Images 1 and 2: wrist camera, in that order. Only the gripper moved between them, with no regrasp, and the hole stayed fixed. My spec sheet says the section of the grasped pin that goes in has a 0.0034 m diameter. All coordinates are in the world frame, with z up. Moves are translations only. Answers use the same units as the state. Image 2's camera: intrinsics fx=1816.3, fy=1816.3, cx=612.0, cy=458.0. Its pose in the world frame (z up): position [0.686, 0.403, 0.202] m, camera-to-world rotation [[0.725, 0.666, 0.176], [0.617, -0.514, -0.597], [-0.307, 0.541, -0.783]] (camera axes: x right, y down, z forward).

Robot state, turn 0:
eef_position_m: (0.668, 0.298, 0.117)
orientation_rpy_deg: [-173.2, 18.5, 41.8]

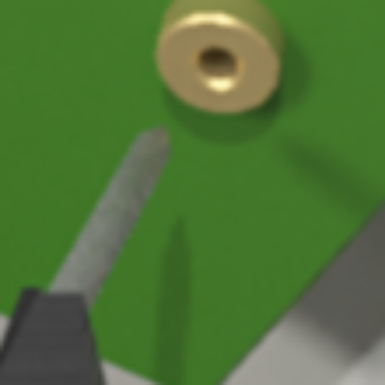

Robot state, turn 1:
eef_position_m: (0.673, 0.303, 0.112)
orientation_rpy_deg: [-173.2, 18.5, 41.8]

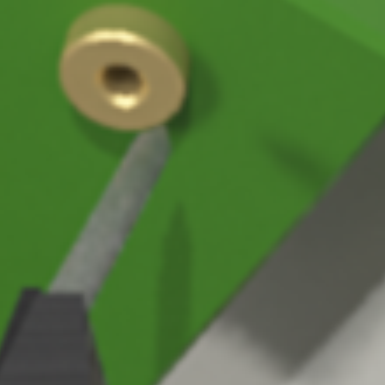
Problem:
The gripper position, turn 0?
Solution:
(0.668, 0.298, 0.117)
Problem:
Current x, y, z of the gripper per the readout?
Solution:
(0.673, 0.303, 0.112)
